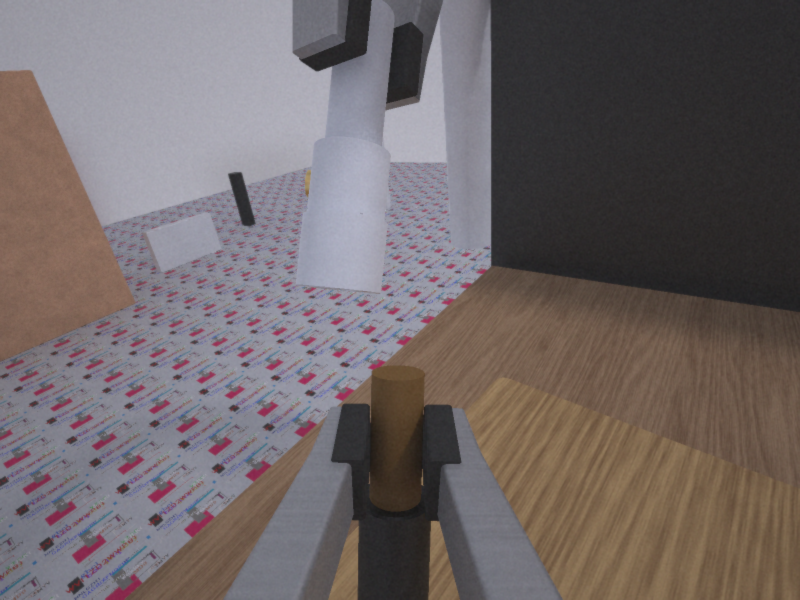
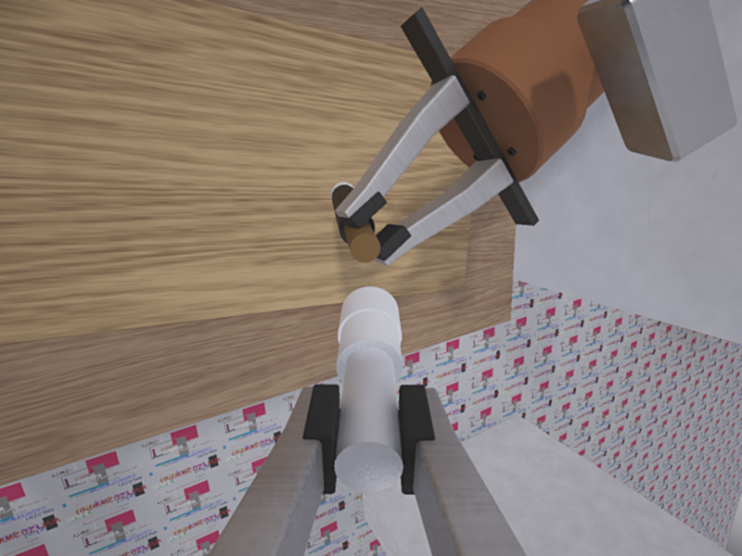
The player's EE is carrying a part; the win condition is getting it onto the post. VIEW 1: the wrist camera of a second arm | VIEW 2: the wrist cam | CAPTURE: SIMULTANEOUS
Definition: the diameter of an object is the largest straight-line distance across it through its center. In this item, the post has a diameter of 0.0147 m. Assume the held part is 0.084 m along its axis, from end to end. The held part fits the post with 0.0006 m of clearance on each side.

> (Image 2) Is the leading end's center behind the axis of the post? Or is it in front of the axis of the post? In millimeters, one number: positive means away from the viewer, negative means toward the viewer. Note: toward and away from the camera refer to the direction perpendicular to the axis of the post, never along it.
22

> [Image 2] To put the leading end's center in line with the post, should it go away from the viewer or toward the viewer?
Toward

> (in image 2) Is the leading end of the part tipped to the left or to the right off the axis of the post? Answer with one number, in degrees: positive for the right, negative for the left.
8

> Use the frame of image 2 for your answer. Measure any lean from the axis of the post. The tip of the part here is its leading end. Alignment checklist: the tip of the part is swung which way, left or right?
right
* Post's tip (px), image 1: (398, 372)
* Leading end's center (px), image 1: (338, 289)
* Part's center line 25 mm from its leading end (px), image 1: (347, 208)
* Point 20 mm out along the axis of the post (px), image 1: (399, 300)
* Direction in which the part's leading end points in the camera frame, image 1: [-0.10, 1.00, 0.00]
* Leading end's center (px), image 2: (369, 312)
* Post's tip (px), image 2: (365, 248)
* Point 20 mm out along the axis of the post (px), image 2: (370, 262)
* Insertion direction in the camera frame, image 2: [-0.14, -0.38, 0.92]
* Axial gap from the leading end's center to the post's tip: 21 mm
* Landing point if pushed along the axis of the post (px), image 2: (364, 293)
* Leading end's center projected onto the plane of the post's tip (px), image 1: (338, 357)

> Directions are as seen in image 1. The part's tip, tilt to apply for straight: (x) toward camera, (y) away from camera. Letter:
y

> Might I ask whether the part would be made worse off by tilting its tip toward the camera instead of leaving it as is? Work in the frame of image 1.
Yes
